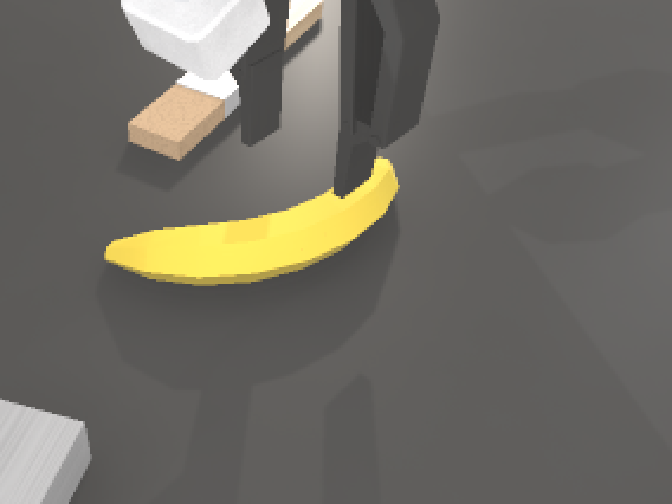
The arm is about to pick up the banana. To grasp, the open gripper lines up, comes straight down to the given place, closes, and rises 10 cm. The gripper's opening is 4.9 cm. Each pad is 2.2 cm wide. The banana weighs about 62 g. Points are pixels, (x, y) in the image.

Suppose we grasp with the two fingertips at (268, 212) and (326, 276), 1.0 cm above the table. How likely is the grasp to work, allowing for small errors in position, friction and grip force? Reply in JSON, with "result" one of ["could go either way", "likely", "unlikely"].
{"result": "likely"}
